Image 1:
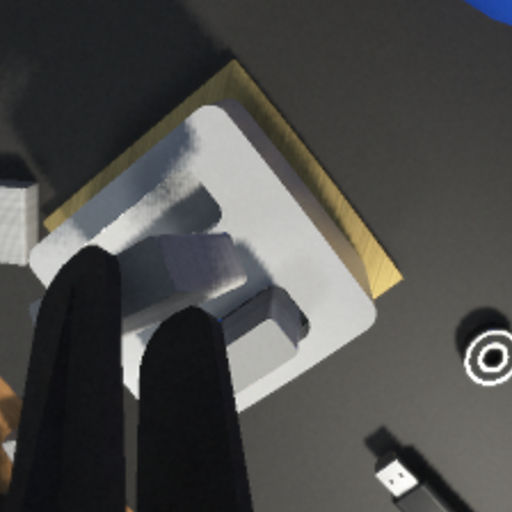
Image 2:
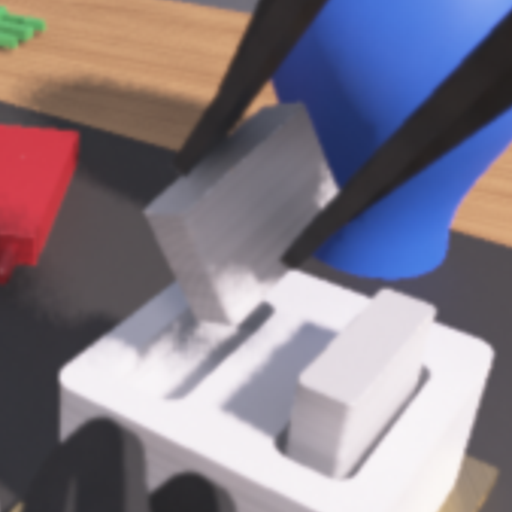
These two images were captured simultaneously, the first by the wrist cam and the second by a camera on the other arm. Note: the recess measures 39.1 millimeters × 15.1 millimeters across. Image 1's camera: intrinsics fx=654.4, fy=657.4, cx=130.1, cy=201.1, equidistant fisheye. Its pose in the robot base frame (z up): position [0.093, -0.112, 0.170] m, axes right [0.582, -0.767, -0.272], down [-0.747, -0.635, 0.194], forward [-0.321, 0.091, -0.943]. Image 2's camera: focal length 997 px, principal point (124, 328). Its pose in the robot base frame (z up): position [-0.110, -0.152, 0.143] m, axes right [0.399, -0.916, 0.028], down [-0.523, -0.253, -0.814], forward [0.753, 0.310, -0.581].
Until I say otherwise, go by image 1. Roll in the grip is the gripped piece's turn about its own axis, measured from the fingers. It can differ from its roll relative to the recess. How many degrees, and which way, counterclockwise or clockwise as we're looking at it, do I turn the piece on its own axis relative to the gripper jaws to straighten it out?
6.7 degrees counterclockwise
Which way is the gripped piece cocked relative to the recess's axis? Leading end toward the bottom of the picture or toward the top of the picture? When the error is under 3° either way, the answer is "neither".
down
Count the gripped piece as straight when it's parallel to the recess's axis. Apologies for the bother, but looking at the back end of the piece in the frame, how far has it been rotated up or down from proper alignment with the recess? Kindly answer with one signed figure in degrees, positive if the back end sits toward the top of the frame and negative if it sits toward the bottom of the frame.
+9.9°
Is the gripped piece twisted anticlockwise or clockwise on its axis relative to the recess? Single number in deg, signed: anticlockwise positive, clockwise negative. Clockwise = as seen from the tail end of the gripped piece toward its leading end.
-9.4
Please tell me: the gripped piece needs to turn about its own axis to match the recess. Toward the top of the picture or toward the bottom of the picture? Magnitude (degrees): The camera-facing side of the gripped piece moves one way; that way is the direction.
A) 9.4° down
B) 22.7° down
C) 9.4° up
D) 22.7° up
C
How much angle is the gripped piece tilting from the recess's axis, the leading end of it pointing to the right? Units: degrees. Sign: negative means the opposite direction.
24.5
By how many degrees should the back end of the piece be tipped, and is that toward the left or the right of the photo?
24.5°, toward the right.
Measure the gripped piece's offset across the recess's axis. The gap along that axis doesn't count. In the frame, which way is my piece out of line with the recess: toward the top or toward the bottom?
bottom
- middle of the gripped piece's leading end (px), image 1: (171, 289)
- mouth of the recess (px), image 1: (141, 241)
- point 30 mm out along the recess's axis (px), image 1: (100, 281)
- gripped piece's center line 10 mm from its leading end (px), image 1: (140, 293)
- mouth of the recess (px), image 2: (199, 338)
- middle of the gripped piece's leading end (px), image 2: (272, 265)
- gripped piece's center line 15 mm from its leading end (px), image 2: (242, 195)
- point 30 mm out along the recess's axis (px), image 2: (211, 199)
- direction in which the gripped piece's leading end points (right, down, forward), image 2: [0.42, 0.78, 0.47]
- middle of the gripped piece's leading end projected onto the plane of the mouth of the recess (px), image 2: (261, 345)
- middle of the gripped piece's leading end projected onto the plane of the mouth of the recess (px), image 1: (188, 263)
